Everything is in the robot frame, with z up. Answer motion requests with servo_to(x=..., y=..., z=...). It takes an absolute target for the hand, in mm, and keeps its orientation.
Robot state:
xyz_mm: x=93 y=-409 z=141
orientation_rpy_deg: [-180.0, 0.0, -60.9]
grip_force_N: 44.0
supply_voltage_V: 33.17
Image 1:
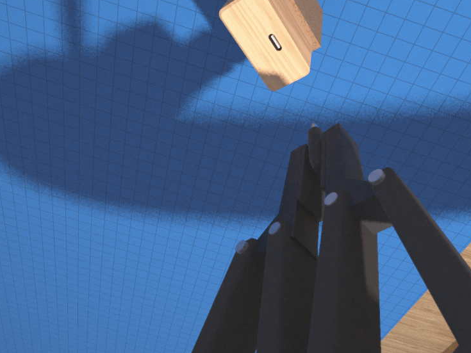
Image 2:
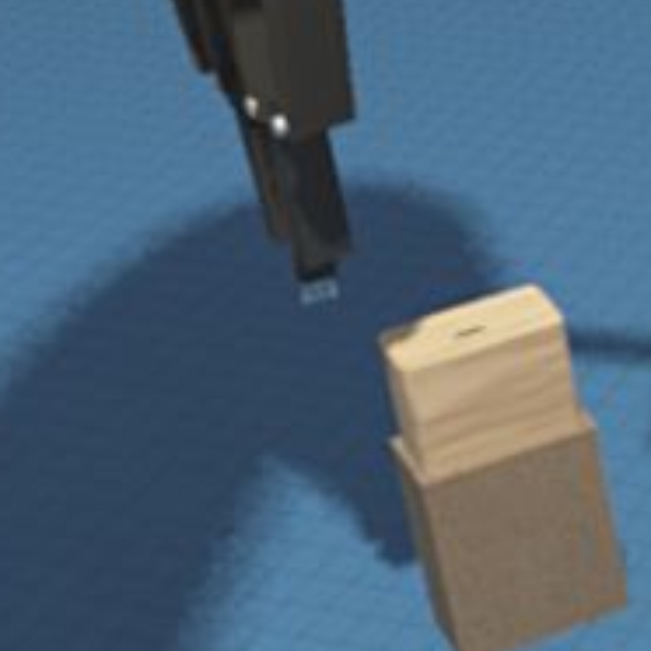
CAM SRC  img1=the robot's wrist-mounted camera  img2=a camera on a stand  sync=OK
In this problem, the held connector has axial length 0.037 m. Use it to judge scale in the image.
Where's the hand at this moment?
x=93 y=-409 z=141
